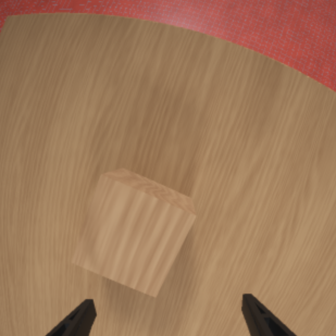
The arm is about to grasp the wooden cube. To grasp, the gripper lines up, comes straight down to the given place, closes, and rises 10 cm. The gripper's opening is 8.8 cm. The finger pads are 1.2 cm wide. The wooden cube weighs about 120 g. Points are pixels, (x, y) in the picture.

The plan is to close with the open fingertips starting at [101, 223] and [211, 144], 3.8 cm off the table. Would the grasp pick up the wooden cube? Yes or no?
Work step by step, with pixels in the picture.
Way in: a finger hits the wooden cube at [96, 240].
Answer: No
